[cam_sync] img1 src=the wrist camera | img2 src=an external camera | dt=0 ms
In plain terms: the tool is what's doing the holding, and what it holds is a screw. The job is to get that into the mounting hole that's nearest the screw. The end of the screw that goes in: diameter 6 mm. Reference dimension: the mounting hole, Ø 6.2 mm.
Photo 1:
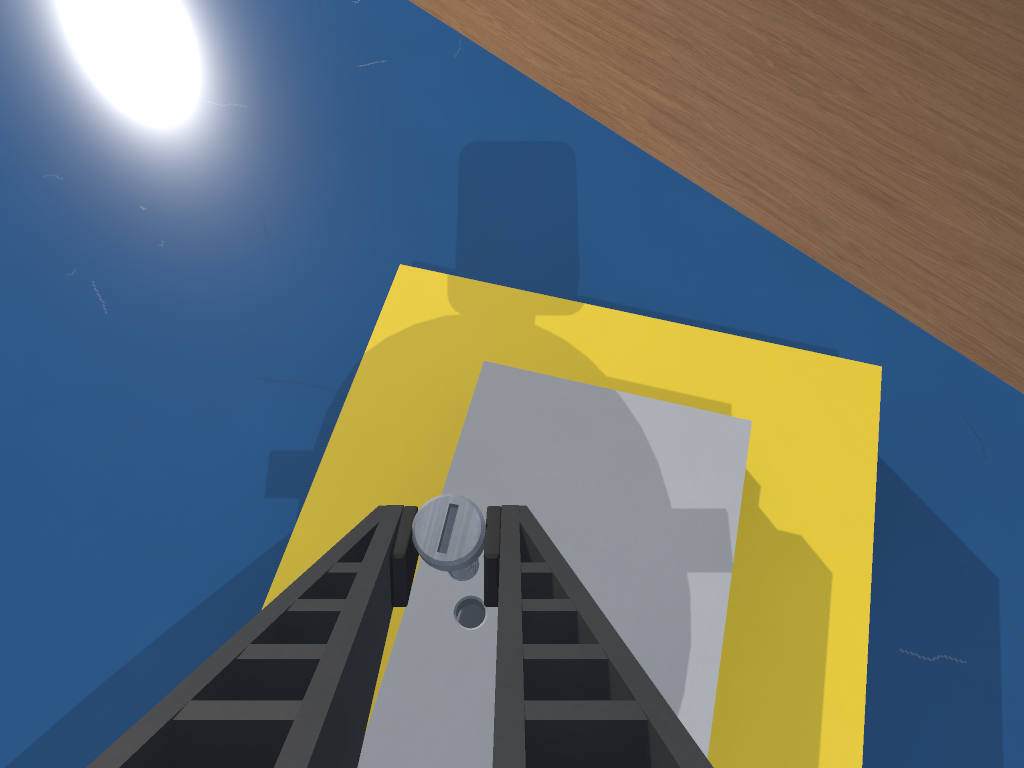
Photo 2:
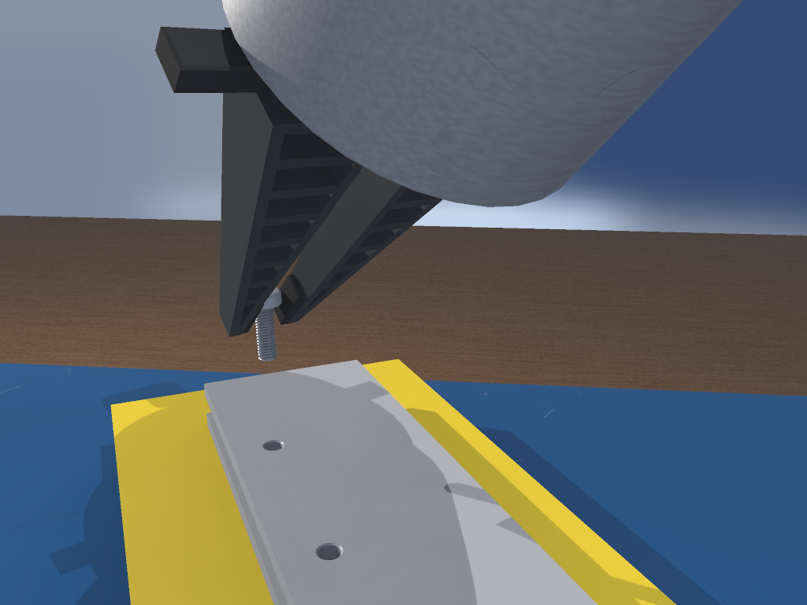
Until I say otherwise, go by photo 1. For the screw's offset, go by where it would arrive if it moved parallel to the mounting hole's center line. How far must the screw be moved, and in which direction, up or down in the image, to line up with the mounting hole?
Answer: 1 mm down
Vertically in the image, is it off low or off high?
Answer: High
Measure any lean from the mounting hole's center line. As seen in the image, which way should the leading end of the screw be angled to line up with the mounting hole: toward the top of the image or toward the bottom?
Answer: bottom
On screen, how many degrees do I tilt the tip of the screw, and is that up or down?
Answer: 3°, down
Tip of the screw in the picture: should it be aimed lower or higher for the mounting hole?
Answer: lower
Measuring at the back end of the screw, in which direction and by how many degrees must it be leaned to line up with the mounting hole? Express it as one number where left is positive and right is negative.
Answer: -3°
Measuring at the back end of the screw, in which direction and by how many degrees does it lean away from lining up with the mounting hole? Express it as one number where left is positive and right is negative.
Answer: +3°
